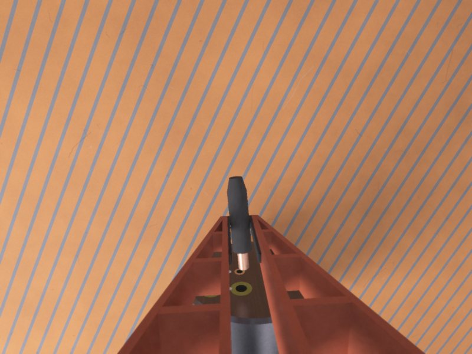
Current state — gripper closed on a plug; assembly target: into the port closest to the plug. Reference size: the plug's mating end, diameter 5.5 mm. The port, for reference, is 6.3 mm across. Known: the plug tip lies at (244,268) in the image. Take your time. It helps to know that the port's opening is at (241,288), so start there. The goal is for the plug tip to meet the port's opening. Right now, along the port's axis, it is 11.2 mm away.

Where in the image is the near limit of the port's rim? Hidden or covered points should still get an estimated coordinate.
(241,292)
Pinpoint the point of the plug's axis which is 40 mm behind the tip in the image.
(237,195)
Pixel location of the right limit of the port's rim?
(247,288)
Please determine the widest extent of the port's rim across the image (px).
12 px
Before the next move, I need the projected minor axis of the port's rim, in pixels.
7 px
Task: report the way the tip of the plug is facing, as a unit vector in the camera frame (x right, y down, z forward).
[0.09, 0.98, 0.20]
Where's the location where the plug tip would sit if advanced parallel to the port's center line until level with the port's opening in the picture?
(244,287)
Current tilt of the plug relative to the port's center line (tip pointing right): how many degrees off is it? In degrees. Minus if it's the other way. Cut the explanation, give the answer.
4
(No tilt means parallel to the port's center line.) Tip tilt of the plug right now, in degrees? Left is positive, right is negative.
-4°
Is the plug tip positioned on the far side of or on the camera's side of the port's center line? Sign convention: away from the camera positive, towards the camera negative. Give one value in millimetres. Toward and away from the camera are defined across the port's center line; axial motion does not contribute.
1
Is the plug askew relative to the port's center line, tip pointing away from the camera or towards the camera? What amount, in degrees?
Towards, 2°
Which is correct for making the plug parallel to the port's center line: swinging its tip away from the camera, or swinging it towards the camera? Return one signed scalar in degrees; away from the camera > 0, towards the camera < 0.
2
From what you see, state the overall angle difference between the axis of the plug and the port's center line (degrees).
4°
